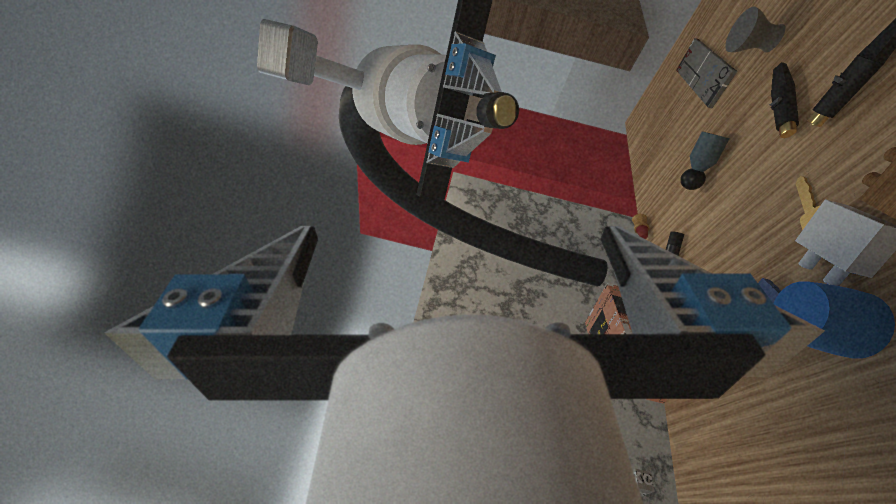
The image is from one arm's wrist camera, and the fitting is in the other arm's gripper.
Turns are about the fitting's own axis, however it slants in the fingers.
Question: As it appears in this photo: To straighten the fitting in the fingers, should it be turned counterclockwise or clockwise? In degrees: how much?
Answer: clockwise, 18°
